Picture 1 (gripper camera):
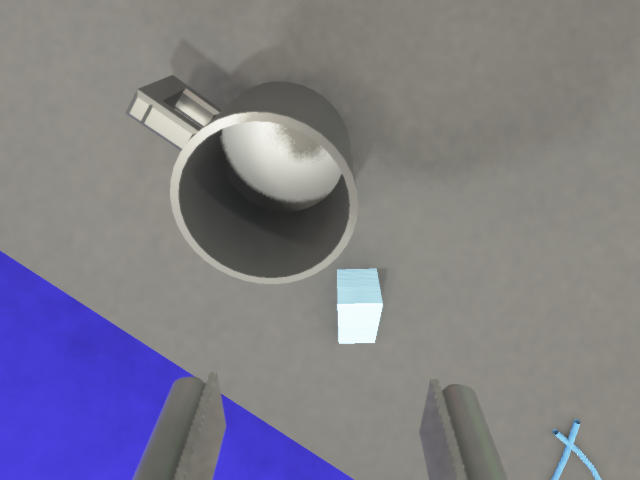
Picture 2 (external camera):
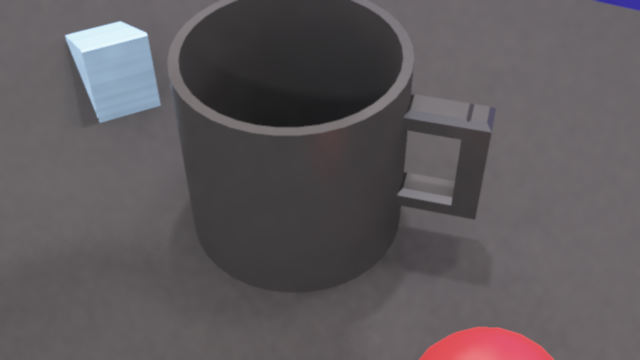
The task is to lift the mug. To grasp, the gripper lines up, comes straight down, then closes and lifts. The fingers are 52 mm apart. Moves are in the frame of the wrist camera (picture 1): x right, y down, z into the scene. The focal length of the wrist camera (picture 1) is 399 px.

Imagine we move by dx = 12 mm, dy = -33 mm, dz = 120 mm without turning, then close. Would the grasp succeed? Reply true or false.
false

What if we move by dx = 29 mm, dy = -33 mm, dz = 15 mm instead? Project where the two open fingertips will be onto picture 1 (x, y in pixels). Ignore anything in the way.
(332, 269) and (508, 273)

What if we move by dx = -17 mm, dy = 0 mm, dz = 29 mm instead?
(192, 364) and (349, 369)

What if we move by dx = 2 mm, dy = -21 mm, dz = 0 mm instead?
(231, 318) and (432, 323)

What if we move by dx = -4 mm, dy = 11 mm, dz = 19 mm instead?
(226, 409) and (396, 414)

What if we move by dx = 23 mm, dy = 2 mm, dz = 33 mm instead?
(313, 367) and (466, 371)

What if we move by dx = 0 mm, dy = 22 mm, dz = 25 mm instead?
(241, 434) and (403, 439)

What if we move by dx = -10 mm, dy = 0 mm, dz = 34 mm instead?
(218, 359) and (369, 363)

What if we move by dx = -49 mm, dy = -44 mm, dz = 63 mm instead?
(141, 234) and (266, 237)
